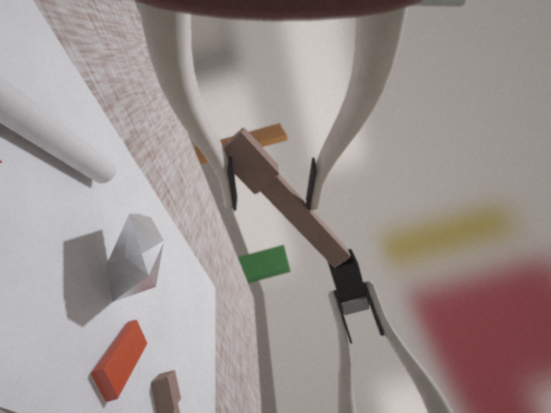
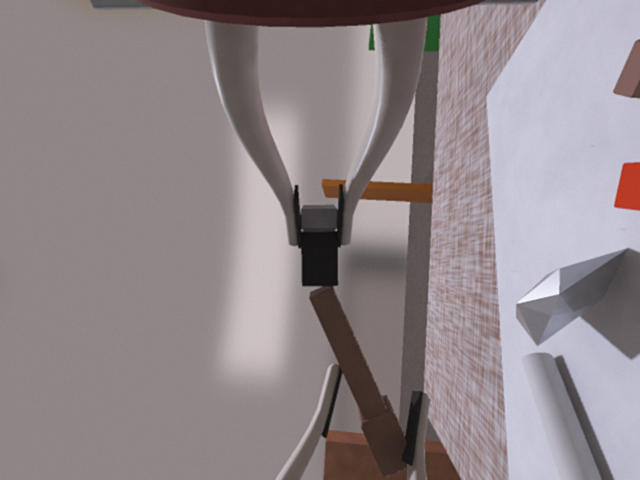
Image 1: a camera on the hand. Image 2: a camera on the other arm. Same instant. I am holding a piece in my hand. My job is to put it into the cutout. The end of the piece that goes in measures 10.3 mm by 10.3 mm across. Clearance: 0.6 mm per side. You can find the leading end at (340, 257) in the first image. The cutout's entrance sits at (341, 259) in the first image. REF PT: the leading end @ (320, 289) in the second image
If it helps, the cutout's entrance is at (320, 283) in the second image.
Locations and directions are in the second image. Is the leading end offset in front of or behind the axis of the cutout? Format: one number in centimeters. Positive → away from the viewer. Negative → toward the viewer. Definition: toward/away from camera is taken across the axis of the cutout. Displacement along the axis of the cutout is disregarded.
-0.19

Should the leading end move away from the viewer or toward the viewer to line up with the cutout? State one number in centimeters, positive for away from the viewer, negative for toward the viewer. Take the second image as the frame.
0.19

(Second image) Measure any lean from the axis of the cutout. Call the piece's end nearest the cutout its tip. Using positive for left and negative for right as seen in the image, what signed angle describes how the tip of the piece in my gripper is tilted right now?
23°

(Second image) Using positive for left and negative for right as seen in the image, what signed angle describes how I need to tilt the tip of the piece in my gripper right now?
-23°
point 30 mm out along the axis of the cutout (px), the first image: (326, 209)
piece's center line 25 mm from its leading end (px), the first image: (310, 224)
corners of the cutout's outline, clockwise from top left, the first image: (328, 256), (349, 250), (354, 262), (332, 268)
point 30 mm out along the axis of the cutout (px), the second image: (321, 353)
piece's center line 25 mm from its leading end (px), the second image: (344, 344)
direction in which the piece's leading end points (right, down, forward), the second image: [-0.41, -0.91, -0.06]
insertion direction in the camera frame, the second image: [-0.01, -1.00, -0.05]
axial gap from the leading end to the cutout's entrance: 0.24 cm
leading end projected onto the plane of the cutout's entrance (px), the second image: (320, 284)
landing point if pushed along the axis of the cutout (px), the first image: (341, 261)

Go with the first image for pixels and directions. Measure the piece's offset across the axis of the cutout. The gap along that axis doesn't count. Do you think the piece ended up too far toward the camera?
Yes

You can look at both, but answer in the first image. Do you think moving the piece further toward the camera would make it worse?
Yes
